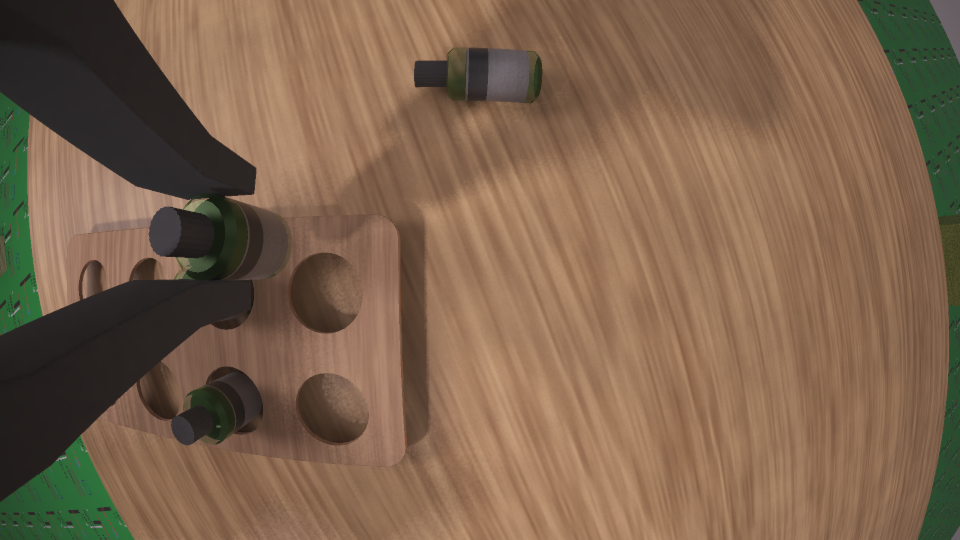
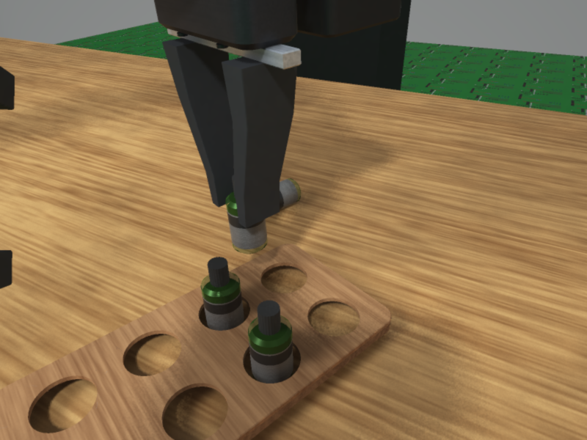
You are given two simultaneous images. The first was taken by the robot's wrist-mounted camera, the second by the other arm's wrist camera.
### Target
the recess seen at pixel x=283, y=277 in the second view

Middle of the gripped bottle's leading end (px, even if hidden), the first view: (266, 245)
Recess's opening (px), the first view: (324, 293)
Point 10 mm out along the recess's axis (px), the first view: (314, 294)
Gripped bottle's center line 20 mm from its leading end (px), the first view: (230, 240)
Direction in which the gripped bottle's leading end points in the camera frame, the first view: [-0.02, 0.01, 1.00]
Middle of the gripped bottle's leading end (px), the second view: (250, 245)
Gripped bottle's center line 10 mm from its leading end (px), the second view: (248, 231)
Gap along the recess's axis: 22 mm
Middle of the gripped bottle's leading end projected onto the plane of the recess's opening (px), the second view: (252, 273)
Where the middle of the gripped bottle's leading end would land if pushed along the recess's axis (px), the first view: (293, 249)
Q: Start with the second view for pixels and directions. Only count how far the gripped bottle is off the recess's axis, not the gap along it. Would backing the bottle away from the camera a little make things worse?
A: Yes
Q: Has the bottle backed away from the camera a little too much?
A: Yes
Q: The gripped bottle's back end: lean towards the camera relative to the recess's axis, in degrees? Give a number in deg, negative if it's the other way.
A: 1.2
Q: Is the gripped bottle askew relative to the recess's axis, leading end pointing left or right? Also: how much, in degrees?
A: 1.8° right
